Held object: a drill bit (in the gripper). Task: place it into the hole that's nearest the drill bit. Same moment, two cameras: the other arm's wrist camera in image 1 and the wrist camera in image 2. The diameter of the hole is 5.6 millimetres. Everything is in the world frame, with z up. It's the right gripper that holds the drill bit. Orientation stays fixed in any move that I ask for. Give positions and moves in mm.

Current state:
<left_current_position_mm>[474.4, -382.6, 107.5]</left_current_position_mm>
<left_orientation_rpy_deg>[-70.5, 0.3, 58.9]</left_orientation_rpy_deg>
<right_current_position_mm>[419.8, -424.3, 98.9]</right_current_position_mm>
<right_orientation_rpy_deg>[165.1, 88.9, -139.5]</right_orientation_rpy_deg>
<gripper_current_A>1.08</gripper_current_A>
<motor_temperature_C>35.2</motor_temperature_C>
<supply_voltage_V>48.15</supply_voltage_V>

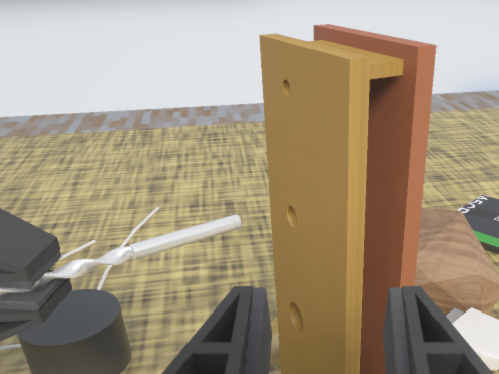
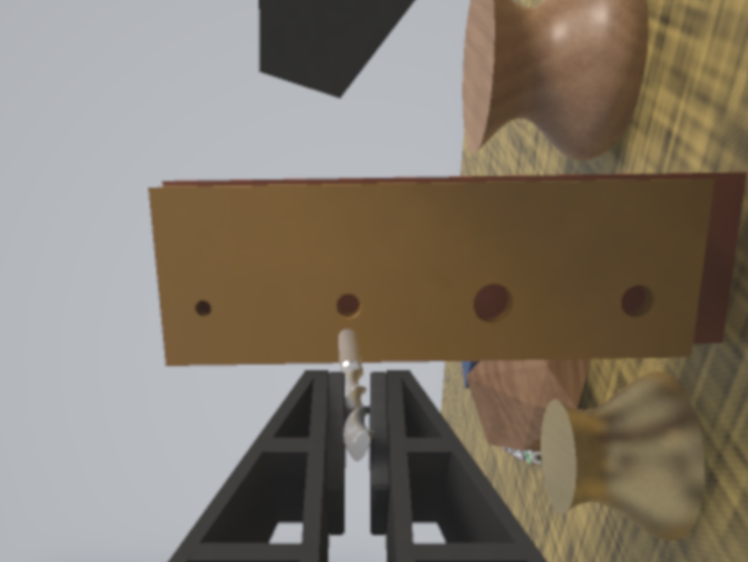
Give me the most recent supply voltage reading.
48.15 V
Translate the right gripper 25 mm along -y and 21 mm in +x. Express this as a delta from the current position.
[21.0, -25.0, 0.0]
